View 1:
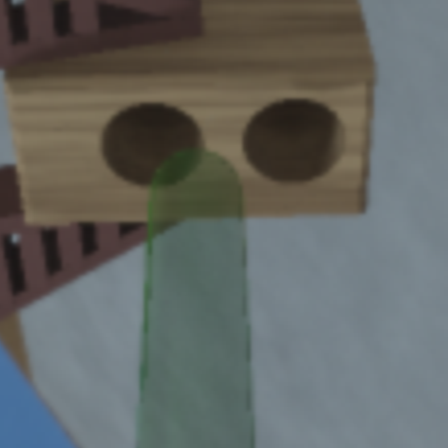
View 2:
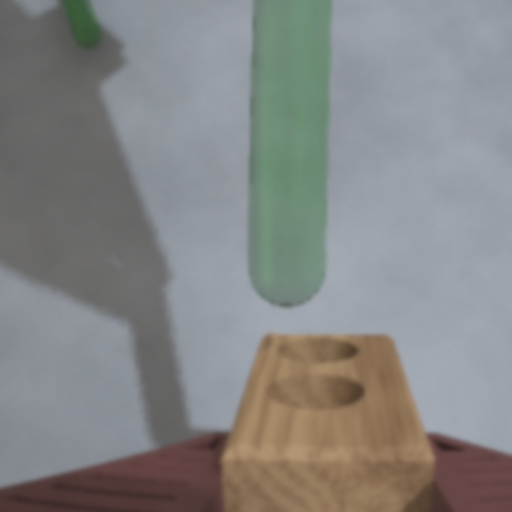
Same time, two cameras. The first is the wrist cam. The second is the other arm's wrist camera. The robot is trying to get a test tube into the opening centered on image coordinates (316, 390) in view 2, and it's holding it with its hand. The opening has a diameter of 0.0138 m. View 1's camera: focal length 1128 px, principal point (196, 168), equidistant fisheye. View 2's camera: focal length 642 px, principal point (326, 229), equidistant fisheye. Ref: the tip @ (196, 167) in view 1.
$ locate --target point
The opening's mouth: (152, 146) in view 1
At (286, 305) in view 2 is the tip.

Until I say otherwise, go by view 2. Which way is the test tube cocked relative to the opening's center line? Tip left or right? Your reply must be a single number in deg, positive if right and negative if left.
-1
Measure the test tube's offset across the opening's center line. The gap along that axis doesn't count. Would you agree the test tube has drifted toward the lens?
No
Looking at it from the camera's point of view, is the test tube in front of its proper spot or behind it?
behind
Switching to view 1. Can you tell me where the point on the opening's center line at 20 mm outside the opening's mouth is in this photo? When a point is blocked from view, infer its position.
(147, 246)
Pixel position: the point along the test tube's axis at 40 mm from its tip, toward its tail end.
(195, 427)
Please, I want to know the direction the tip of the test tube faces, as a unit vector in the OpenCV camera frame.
[0.00, -0.61, 0.79]
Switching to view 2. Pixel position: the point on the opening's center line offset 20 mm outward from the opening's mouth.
(316, 249)
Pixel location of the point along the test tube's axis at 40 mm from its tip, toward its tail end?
(292, 25)
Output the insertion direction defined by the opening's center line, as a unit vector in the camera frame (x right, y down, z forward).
[-0.01, 0.99, 0.13]
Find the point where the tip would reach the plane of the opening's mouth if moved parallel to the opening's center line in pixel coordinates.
(287, 375)
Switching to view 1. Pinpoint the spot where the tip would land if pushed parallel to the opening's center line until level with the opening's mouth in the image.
(196, 117)
